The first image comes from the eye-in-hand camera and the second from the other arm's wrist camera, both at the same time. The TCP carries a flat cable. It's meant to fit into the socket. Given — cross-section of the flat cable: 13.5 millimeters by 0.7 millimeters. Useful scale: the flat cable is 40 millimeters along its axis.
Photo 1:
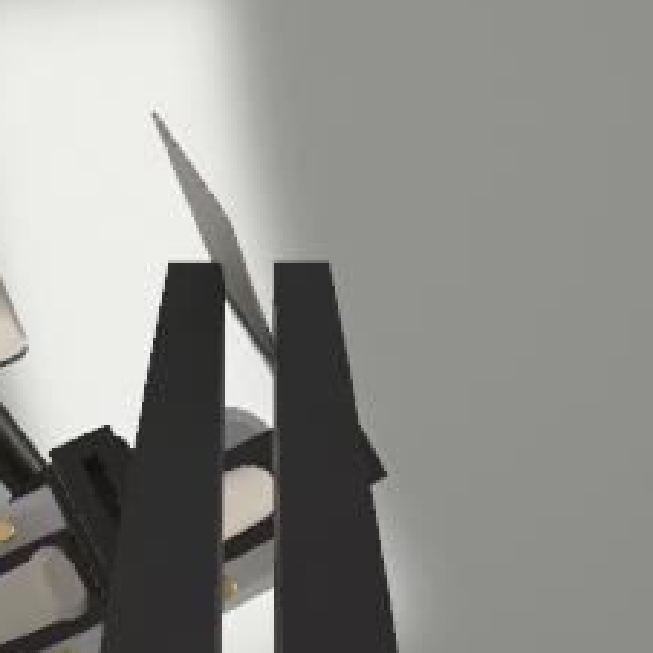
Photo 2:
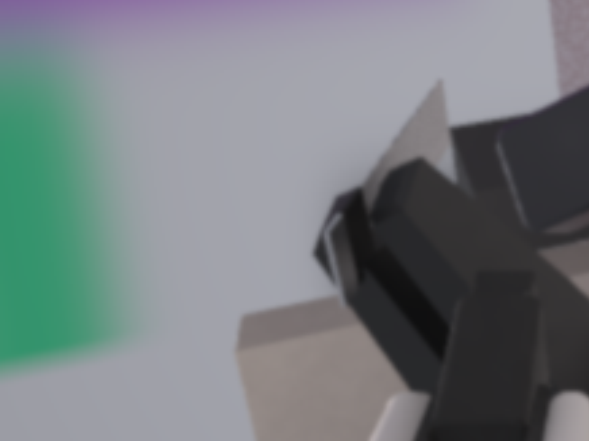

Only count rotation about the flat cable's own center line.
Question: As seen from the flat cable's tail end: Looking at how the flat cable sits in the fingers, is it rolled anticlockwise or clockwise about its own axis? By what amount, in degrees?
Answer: 30 degrees anticlockwise
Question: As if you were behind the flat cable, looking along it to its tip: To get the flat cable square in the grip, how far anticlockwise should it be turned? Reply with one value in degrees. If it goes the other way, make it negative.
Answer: -30
